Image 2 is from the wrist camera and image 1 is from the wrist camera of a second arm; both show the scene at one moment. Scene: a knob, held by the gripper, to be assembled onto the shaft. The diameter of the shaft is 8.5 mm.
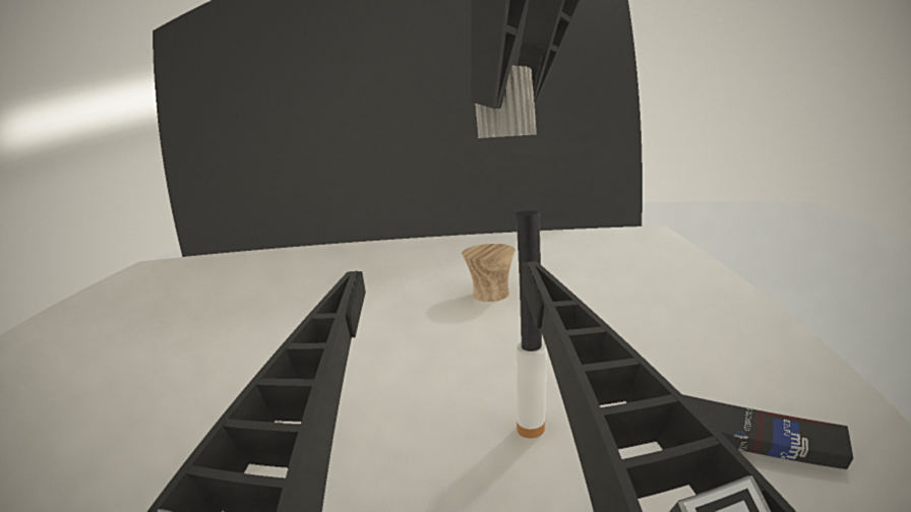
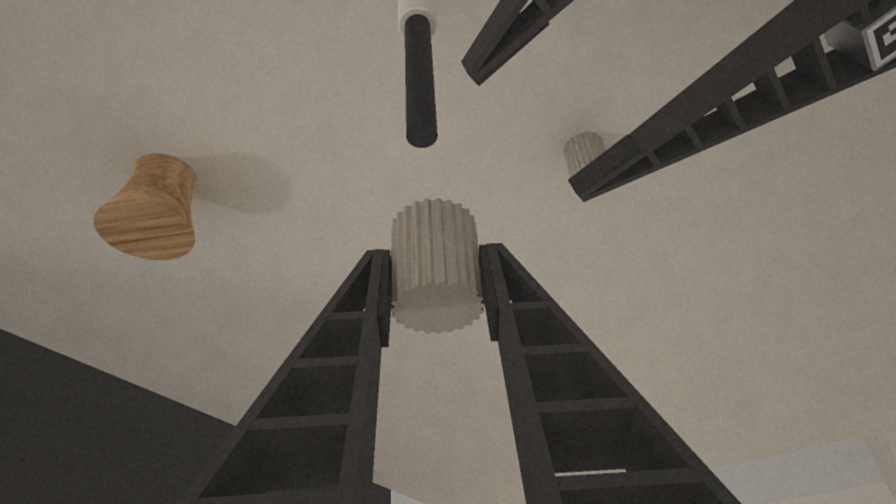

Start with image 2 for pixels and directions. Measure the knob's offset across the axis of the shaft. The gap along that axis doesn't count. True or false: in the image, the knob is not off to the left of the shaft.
True
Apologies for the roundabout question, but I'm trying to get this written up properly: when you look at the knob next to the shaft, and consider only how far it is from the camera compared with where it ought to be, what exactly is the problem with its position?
It's too far from the camera
